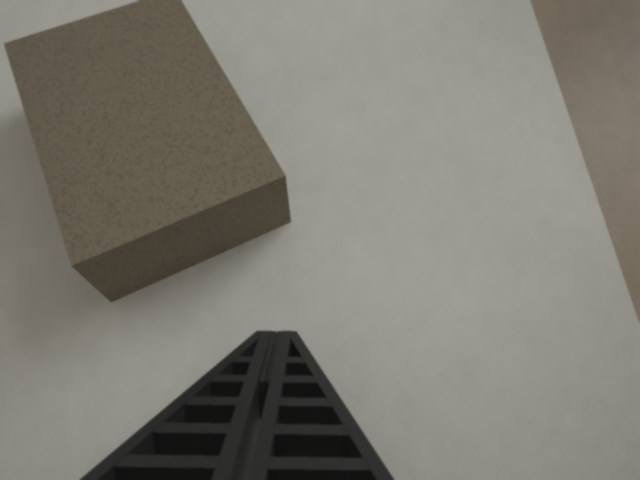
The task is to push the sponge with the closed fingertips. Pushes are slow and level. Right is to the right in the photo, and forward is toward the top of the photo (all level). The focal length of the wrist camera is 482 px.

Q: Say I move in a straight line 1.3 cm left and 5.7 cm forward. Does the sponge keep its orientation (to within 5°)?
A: No.

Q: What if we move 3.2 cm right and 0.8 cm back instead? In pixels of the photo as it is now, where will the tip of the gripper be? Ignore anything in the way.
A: [380, 372]

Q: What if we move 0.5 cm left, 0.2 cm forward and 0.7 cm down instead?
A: [263, 347]

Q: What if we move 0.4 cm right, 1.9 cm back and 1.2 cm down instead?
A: [289, 419]

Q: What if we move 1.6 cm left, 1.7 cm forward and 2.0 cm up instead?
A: [218, 269]
